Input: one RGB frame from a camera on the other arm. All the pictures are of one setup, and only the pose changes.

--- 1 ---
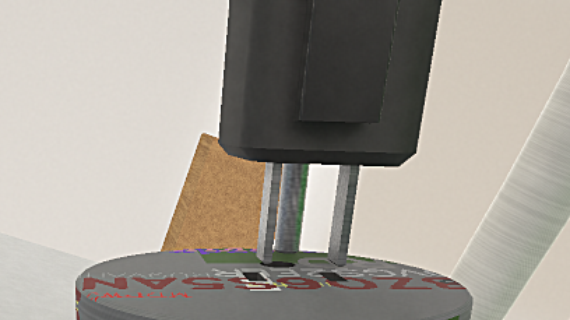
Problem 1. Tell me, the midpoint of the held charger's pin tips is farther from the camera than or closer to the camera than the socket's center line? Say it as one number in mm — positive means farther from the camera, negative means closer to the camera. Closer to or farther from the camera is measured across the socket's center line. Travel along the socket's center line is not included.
11.5
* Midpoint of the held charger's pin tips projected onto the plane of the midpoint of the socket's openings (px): (293, 259)

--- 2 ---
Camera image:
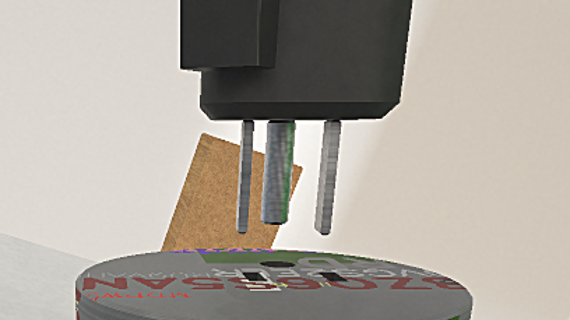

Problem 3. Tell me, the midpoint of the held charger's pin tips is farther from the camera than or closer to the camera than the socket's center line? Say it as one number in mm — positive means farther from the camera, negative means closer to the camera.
1.3
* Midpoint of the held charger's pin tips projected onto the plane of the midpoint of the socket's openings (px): (274, 268)

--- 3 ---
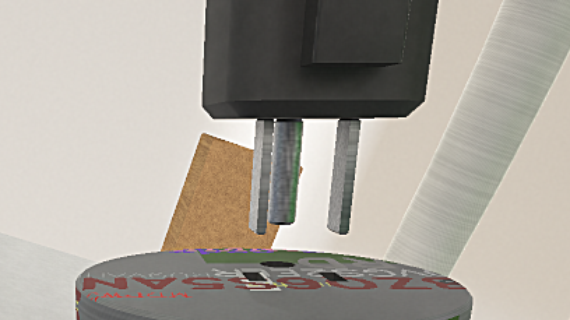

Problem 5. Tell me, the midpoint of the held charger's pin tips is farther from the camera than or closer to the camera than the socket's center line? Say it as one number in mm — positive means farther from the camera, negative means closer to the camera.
0.0
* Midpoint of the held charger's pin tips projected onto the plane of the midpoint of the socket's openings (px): (285, 270)

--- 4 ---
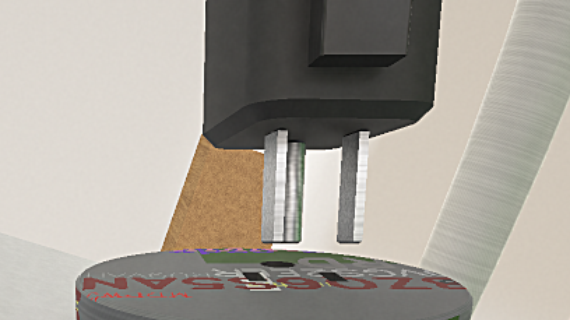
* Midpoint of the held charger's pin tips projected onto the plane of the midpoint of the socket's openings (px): (296, 270)

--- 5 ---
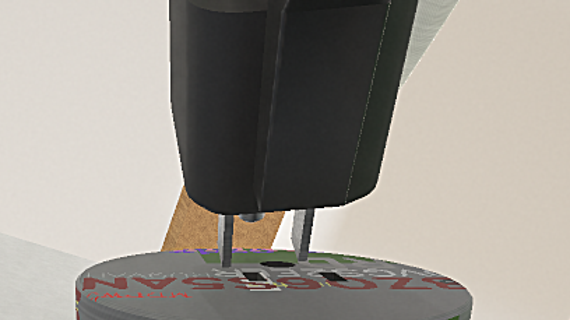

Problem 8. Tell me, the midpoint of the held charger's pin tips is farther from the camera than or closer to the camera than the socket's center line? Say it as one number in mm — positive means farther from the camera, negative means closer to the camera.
6.7
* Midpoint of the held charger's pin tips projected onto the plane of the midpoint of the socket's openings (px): (254, 262)

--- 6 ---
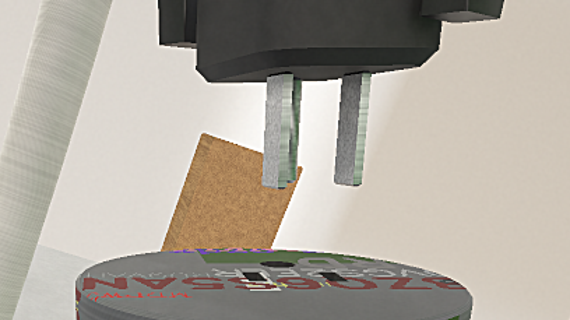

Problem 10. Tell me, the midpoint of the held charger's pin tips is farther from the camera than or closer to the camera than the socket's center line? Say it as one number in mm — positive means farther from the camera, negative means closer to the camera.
5.2
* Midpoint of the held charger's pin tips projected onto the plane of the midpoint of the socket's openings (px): (290, 265)

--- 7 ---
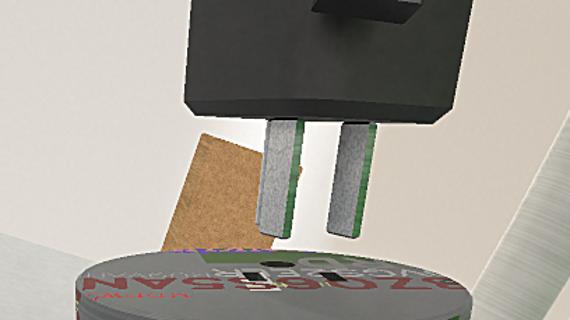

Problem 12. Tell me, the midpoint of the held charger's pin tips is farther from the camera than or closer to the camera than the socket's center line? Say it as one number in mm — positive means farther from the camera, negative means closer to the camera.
-2.9
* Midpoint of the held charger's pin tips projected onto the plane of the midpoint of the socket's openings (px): (285, 273)

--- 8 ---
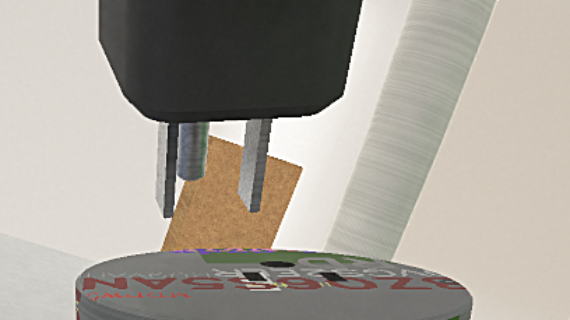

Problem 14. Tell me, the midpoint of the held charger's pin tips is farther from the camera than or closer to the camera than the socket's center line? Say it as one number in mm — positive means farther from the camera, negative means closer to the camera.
-9.4
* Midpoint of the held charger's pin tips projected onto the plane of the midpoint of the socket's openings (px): (194, 278)
